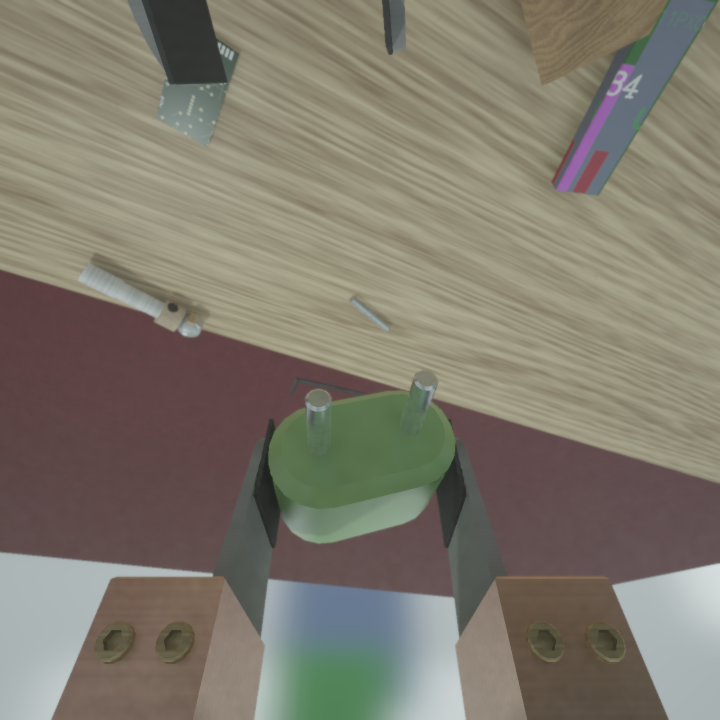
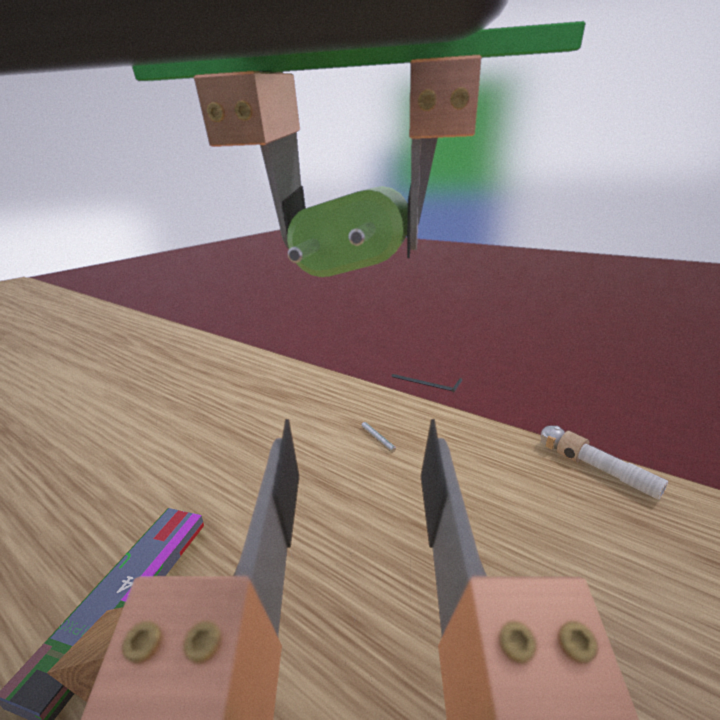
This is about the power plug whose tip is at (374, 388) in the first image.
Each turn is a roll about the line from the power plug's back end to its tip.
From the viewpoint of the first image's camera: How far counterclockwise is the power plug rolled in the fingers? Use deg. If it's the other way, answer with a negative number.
15
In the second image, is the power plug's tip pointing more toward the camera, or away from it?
toward
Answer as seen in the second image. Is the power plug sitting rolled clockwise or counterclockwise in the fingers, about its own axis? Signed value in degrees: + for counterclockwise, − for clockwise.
15
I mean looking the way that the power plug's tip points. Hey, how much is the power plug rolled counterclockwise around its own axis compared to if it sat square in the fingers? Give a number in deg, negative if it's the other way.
-15
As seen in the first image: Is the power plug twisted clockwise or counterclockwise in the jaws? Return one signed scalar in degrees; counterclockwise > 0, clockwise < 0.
15
